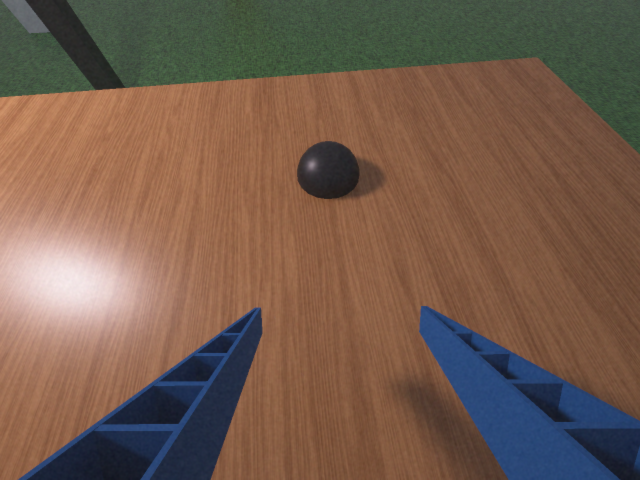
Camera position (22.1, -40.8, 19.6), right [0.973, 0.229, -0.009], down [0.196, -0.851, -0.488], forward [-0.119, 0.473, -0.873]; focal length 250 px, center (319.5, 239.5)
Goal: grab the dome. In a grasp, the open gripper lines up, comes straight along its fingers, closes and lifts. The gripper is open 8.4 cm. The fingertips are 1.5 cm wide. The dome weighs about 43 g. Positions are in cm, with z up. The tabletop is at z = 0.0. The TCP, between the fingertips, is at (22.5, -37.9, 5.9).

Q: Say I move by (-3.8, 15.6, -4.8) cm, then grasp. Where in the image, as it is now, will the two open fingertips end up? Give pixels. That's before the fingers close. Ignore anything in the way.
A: (288, 167) and (371, 166)

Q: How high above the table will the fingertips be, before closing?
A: 1.1 cm

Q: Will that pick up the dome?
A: Yes
